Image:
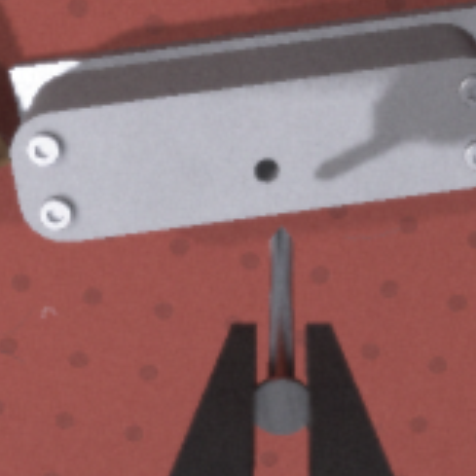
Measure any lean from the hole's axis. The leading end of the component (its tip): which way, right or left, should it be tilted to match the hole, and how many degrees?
Left, 3°
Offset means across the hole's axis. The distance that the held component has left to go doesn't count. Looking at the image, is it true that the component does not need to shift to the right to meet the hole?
Yes
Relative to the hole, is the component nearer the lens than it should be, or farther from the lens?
Farther
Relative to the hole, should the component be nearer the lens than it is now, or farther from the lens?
Nearer
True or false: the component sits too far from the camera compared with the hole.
True
